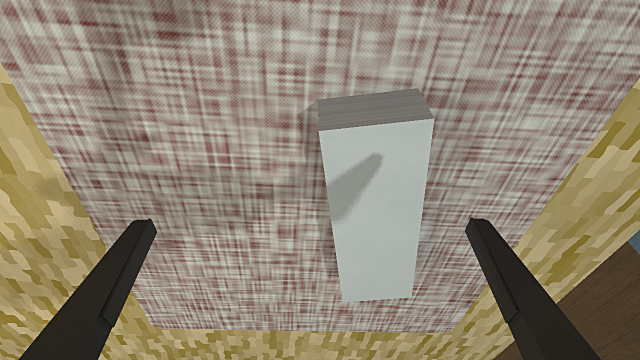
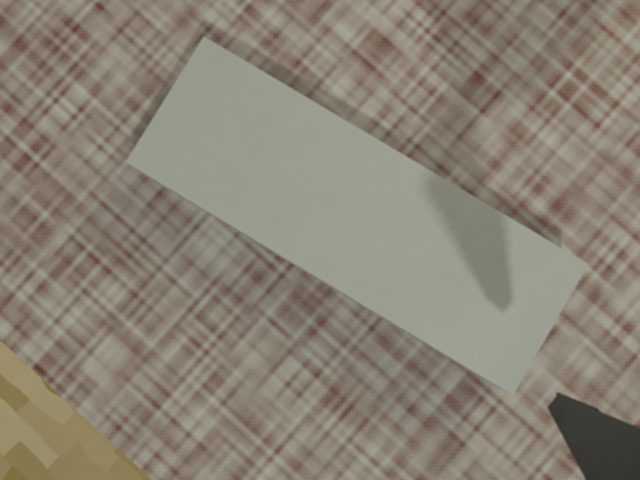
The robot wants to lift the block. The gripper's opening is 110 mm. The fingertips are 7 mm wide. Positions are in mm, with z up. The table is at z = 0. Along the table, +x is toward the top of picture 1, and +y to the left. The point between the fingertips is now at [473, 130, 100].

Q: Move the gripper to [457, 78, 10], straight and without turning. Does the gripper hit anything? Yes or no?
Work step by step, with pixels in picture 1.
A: Path of the gripper's tip: [312, 224] to [402, 125]
Height above the table: 100 mm to 10 mm
Nothing is in the way.
Answer: No
